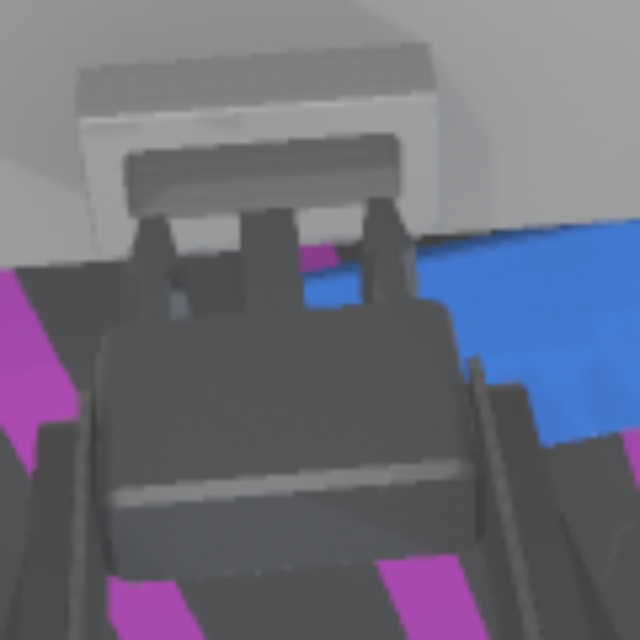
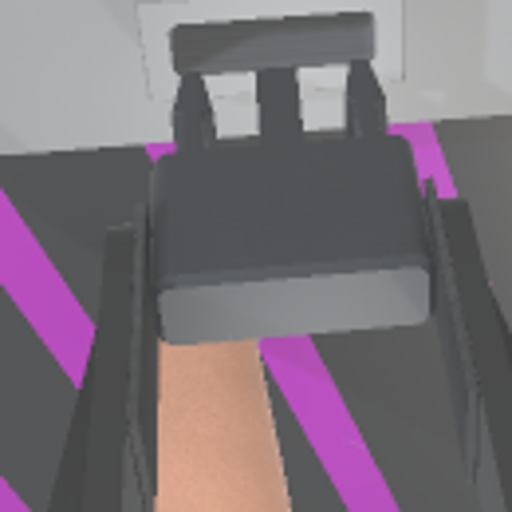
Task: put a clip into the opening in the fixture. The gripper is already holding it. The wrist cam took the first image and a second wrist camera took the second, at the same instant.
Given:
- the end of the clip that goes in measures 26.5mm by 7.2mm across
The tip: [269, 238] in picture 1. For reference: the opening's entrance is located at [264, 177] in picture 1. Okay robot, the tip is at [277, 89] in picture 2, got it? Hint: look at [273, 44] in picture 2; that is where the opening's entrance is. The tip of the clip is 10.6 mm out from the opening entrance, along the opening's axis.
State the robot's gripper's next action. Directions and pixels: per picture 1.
It's lined up and straight, so guide it straight in.
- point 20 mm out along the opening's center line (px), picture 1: [274, 296]
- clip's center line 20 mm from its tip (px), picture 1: [280, 367]
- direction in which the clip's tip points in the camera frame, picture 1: [-0.11, -0.64, 0.76]
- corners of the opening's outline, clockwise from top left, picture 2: [166, 25], [375, 9], [376, 62], [173, 78]
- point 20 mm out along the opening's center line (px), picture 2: [281, 132]
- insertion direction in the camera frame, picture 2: [-0.11, -0.64, 0.76]
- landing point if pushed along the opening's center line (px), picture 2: [273, 44]
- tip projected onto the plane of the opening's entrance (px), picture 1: [264, 177]
